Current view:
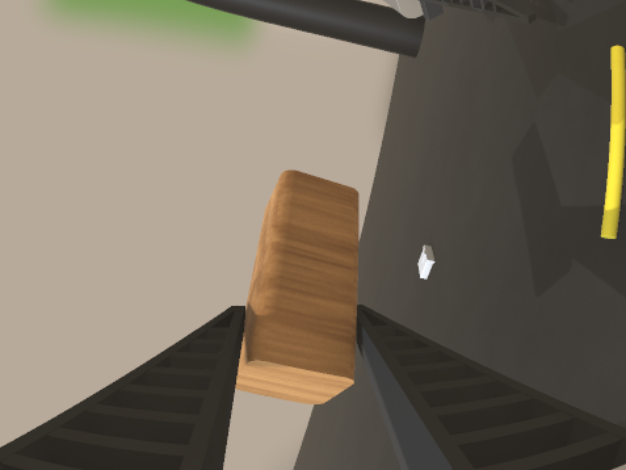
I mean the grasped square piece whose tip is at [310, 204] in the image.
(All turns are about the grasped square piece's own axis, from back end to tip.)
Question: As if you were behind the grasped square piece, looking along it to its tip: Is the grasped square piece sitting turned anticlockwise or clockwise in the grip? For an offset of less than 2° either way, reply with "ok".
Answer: clockwise

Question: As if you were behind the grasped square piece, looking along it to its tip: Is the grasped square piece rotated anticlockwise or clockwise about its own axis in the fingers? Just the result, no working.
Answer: clockwise

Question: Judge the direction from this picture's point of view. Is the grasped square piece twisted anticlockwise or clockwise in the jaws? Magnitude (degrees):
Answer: clockwise, 17°

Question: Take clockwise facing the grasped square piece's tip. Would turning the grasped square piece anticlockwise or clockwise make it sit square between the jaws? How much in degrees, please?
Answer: clockwise, 17°
